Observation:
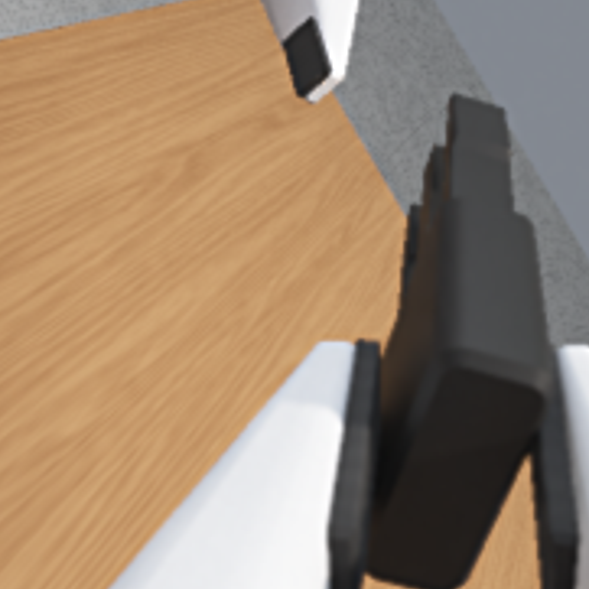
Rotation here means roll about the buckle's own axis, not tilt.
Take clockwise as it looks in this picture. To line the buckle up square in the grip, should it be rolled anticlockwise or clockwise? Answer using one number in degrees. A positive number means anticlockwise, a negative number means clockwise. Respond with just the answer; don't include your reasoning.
+18

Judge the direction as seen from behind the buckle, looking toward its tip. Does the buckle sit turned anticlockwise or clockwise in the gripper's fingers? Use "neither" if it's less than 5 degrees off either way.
Clockwise

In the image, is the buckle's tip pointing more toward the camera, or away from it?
Away

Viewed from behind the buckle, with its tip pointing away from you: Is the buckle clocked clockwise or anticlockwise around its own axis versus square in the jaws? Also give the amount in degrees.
18 degrees clockwise
